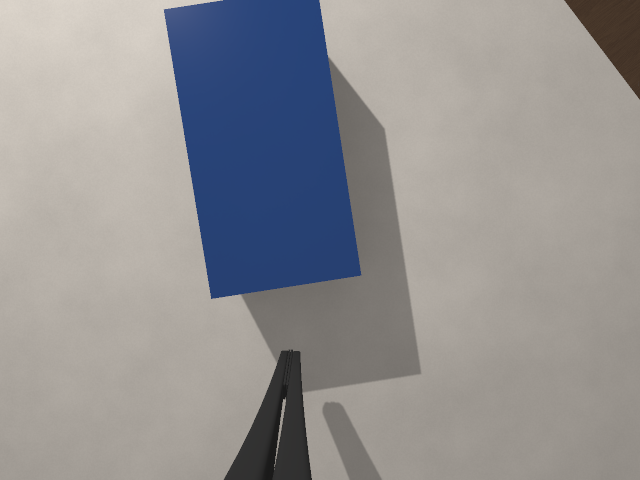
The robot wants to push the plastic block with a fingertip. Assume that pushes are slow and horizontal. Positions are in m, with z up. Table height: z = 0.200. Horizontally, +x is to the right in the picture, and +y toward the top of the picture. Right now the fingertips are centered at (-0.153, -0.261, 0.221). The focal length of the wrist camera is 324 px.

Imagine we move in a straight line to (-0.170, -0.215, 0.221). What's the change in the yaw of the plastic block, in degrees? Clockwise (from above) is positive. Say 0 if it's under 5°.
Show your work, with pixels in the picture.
The push goes from (290, 356) to (250, 247).
In the picture, it goes mostly up.
The center of mass is at (270, 155).
The push's line passes left of the center of mass.
Pushing up, left of the center of mass, turns it clockwise.
Answer: 8

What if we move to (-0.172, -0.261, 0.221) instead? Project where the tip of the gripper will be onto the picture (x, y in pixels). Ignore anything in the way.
(245, 356)

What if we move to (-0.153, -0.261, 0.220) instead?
(290, 355)

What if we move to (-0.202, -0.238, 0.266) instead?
(102, 337)

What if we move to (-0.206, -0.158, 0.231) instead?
(150, 101)

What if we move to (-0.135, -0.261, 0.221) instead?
(331, 356)
